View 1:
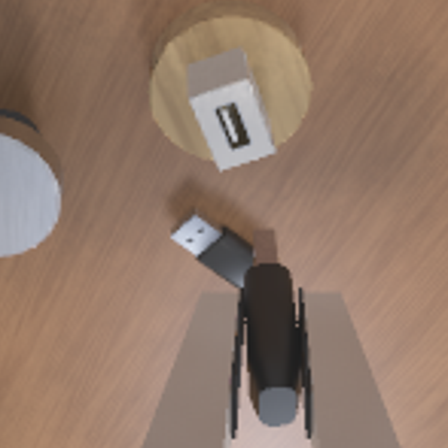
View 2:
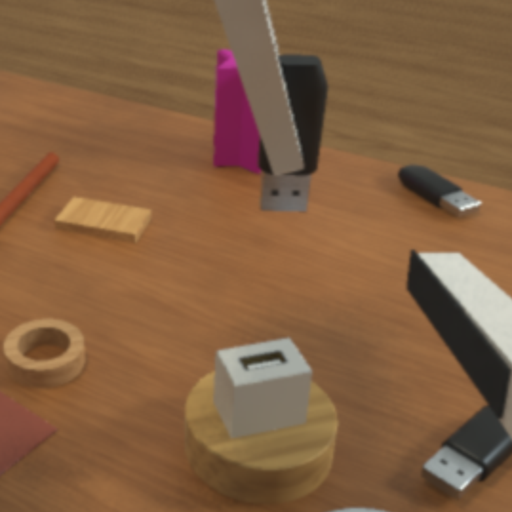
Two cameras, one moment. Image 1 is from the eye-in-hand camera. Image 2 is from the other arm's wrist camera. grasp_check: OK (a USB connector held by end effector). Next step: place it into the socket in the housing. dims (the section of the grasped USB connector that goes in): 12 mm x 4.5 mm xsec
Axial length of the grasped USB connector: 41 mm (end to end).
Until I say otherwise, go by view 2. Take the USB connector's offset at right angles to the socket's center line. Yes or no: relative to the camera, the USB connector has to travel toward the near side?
Yes
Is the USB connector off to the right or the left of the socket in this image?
The right
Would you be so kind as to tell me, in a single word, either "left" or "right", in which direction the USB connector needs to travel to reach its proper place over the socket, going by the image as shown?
left
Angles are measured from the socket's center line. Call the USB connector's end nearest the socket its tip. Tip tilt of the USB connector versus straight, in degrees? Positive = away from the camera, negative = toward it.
+2.3°
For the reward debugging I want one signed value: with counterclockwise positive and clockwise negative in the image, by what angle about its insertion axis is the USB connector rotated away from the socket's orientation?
-17.4°
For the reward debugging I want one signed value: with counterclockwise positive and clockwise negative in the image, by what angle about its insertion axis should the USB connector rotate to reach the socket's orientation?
17.4°
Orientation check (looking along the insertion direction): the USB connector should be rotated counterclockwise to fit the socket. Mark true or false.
True
